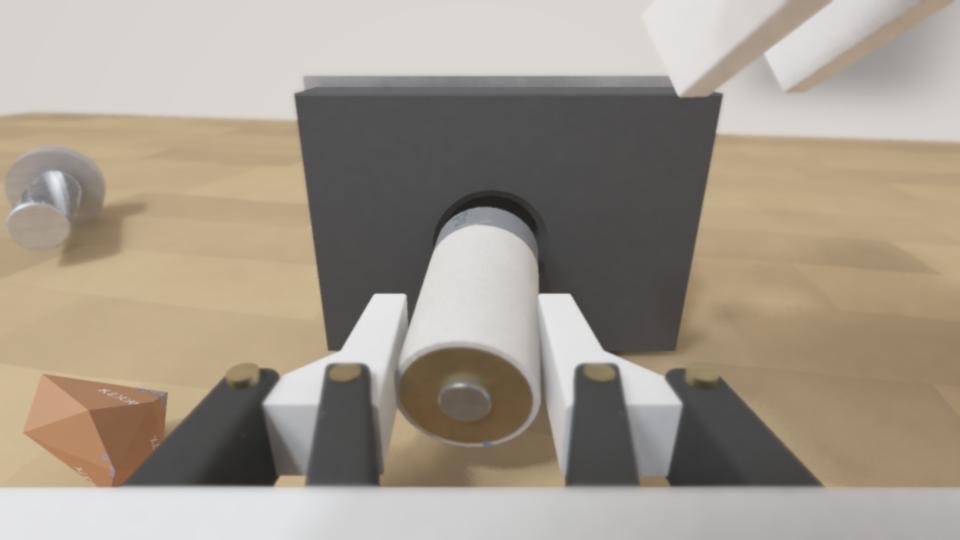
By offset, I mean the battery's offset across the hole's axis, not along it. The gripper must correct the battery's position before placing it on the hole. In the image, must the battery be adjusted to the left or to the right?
To the right
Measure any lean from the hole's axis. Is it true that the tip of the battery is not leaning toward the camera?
No
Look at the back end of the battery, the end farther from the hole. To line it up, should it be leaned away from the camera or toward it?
Toward it
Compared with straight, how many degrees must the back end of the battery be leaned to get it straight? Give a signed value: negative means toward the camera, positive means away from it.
-8.0°
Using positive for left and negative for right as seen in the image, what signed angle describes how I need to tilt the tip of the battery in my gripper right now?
6.3°
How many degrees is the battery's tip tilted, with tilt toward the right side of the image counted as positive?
6.3°
